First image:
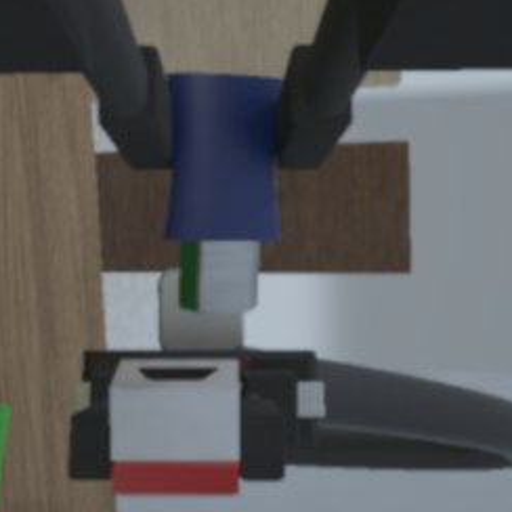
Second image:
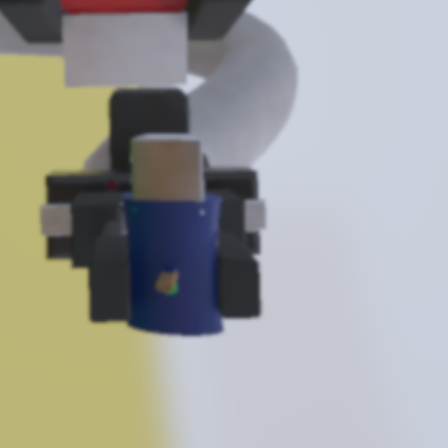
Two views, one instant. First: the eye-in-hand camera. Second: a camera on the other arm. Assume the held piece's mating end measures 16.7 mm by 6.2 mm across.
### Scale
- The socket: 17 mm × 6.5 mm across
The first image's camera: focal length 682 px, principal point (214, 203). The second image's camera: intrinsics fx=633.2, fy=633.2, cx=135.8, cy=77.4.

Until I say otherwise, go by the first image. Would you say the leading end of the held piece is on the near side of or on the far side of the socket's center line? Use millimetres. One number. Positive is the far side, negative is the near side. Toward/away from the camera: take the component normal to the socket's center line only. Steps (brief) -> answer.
Tip at (221, 309), socket at (176, 373)
Gap along the axis ≈ 14.9 mm
Pushed straight in, it lands at (221, 380)
Its miss has a component of 7.2 px to the near side
Scale that way ≈ 1.92 px/mm
Offset = 7.2 / 1.92 = 3.8 mm
Answer: -3.8
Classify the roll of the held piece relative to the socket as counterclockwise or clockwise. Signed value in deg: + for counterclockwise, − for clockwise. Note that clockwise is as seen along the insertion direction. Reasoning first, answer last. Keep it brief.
Across its tip, its midline runs from (183, 310) to (258, 308)
Matched to the socket, that would run from (182, 309) to (260, 310)
So it's rolled about 14° counterclockwise
Answer: 14
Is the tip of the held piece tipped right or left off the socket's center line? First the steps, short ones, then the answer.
Tip at (221, 309)
30 mm back along its center line: (224, 160)
If it were straight, that would be at (220, 161)
The difference has a component of 4.1 px right
At about 5.07 px/mm, that's 4.1 / 5.07 = 0.8 mm
Its rear end leans asin(0.8 / 30) = 2° that way, so its tip points left
Answer: Left
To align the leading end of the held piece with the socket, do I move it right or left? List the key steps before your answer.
Tip at (221, 309), socket at (176, 373)
Gap along the axis ≈ 14.9 mm
Pushed straight in, it lands at (221, 380)
Its miss has a component of 45.0 px right
Scale that way ≈ 4.83 px/mm
Offset = 45.0 / 4.83 = 9.3 mm
Answer: Left
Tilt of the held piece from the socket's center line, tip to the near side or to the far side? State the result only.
Near side
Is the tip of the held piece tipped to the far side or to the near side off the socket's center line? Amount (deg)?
Near side, 6 degrees
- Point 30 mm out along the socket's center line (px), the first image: (174, 233)
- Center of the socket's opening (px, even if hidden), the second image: (125, 78)
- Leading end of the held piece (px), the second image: (167, 137)
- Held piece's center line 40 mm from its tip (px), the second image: (173, 300)
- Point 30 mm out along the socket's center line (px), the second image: (128, 204)
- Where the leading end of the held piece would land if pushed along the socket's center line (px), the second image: (167, 74)
